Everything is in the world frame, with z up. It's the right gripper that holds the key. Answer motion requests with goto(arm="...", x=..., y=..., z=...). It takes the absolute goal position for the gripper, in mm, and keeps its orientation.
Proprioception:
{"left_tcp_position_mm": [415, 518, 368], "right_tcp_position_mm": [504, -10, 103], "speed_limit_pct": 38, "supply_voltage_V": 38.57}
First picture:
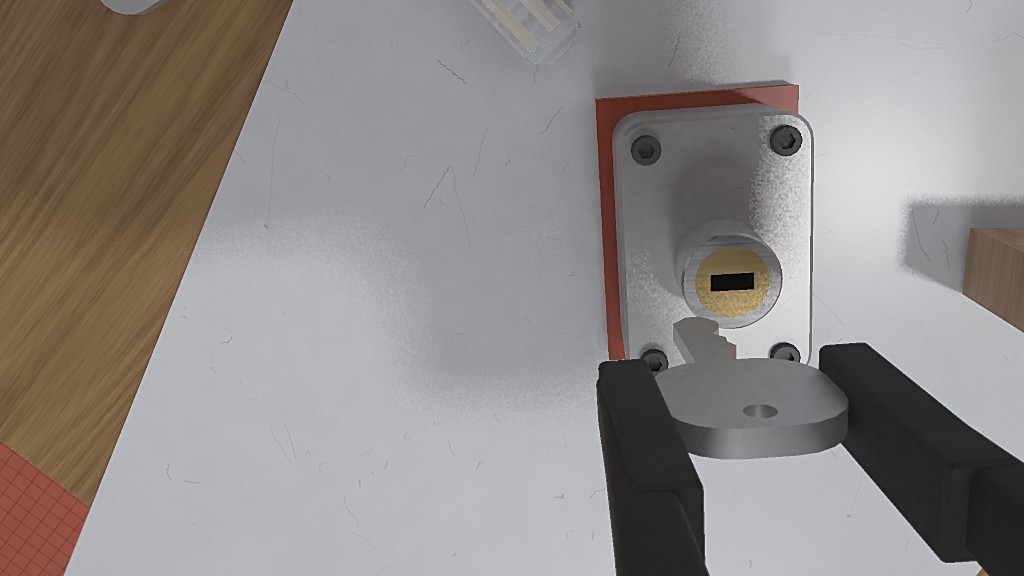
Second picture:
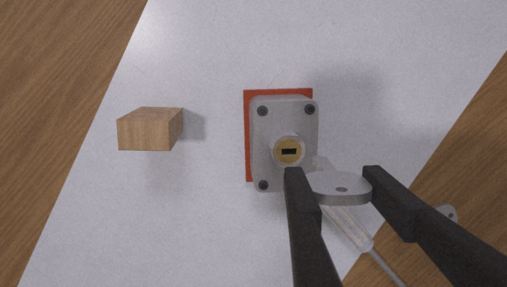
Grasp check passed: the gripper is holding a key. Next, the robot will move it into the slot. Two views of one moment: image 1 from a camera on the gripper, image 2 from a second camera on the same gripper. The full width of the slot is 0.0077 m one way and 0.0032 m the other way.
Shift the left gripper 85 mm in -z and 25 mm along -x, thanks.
goto(arm="left", x=390, y=518, z=283)
